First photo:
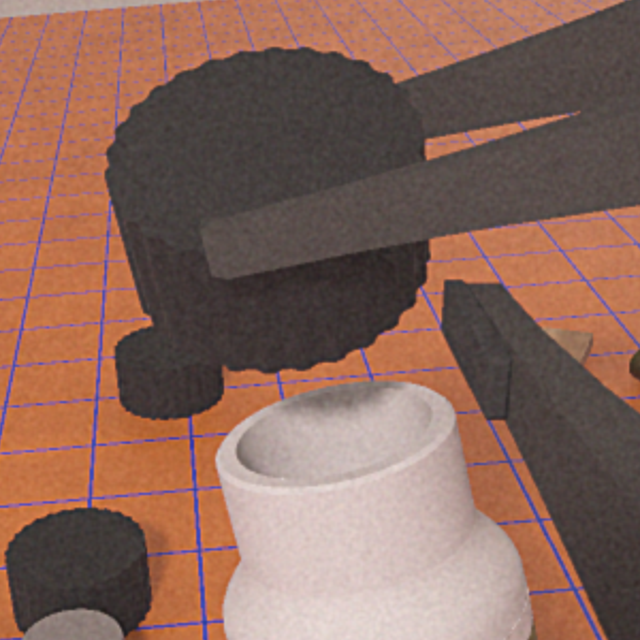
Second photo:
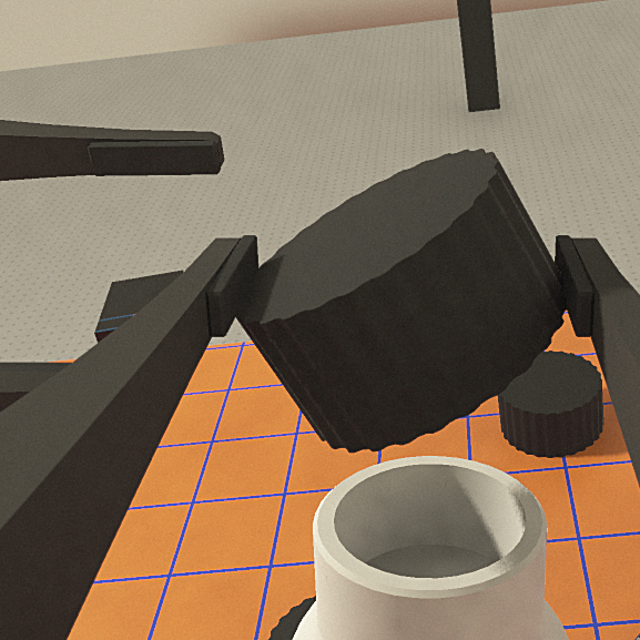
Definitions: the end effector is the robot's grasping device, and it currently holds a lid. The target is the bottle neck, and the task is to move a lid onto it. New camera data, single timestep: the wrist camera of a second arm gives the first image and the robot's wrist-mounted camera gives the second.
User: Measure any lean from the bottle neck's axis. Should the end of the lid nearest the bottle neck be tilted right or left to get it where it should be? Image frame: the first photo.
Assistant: right
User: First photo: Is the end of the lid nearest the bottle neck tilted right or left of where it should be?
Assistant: left
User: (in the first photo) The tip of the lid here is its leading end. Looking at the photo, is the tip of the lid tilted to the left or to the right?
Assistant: To the left.
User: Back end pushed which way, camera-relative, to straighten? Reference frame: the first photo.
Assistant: Away from the camera.
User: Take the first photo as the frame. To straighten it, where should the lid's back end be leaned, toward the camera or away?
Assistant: It should be leaned away from the camera.
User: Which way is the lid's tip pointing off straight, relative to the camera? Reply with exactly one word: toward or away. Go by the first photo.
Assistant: away
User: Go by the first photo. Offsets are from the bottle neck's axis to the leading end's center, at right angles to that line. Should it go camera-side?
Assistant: Yes.
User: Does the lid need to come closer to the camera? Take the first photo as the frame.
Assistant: Yes.
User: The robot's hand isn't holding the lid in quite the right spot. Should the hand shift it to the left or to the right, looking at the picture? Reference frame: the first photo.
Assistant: It should shift it to the right.
